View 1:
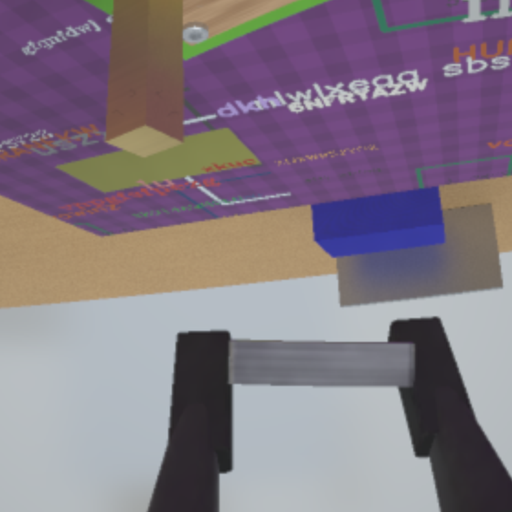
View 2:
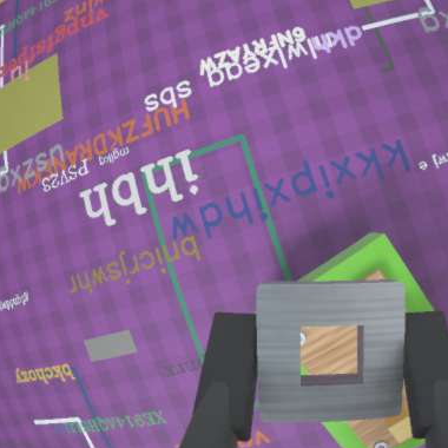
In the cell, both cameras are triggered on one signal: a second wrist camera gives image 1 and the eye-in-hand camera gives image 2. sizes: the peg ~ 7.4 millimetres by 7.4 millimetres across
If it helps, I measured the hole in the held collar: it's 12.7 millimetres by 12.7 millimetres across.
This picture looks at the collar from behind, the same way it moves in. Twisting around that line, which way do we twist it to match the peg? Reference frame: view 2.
Counterclockwise.

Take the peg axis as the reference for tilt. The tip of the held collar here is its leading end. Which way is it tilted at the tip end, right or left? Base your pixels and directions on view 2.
left

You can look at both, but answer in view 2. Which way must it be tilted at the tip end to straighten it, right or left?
right

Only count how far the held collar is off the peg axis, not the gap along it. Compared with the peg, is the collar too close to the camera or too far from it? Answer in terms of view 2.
Too close

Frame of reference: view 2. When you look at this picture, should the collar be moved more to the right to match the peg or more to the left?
right

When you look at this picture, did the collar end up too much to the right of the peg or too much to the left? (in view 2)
left

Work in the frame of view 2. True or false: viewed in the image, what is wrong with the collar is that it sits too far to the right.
False
